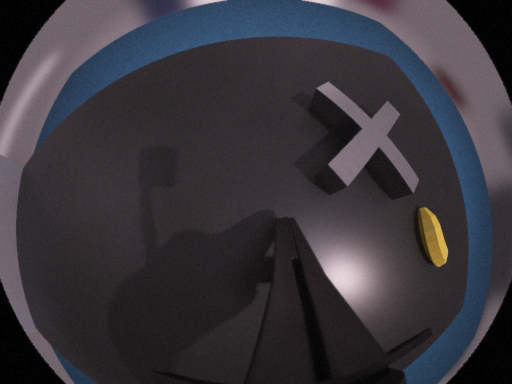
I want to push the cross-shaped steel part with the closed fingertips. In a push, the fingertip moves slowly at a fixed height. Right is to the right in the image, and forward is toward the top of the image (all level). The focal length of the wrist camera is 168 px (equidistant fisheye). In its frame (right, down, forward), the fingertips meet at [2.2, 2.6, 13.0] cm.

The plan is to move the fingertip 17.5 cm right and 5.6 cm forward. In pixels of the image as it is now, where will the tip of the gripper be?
[413, 168]

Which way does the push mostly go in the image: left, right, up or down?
right

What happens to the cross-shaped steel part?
It slides, and turns counterclockwise by about 35° (seen from above).

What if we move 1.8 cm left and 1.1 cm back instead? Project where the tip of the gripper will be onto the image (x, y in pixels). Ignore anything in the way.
[261, 239]
